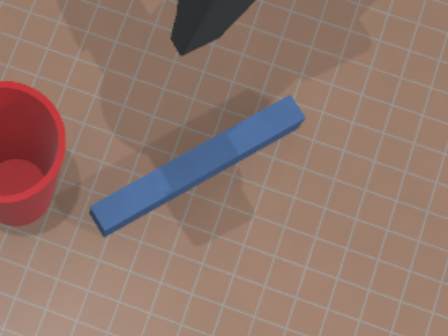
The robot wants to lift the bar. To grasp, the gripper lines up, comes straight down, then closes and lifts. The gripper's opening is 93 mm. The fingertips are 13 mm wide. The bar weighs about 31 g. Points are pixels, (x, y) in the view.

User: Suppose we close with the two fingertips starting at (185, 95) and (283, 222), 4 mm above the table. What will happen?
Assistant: It's held firmly, and lifts cleanly.
